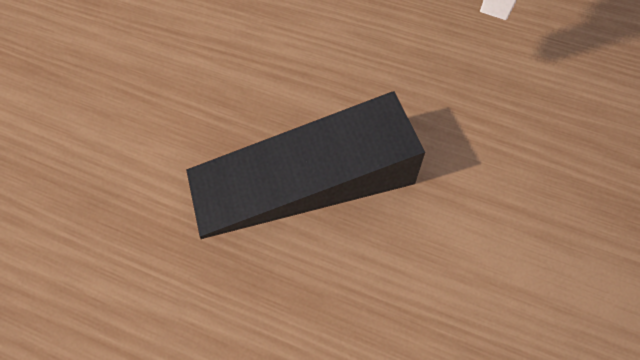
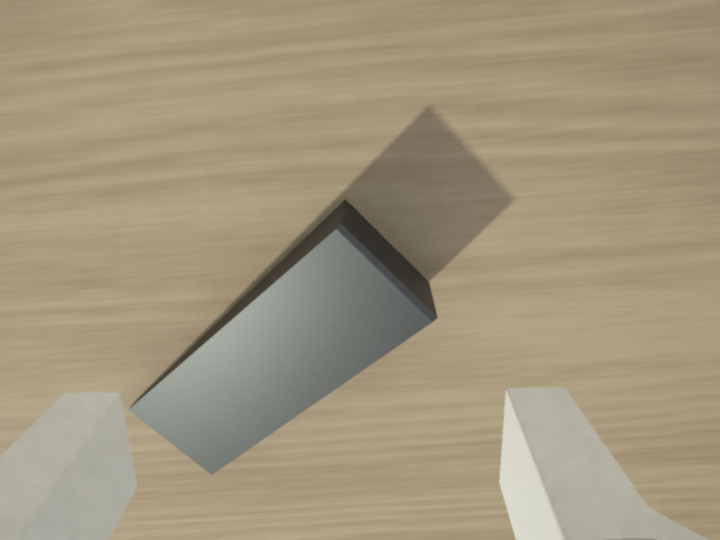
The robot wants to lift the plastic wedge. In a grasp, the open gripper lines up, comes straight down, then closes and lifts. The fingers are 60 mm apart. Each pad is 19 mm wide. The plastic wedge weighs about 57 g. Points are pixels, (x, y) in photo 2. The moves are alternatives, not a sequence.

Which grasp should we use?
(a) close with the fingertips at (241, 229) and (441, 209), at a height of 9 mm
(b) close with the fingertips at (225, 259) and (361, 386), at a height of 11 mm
(b)

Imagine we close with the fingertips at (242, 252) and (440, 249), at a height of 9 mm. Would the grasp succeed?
No.

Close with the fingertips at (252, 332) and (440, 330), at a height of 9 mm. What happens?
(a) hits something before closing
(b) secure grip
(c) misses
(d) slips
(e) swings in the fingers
a

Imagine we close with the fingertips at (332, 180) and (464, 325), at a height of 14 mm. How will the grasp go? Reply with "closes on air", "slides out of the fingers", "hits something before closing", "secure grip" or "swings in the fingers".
secure grip

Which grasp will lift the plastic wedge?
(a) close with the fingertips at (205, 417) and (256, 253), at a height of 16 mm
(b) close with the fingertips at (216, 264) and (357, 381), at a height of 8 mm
(b)

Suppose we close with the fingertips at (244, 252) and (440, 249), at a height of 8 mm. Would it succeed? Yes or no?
No

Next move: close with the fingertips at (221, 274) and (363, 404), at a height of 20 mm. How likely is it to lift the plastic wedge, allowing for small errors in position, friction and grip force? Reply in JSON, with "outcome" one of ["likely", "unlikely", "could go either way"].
{"outcome": "could go either way"}
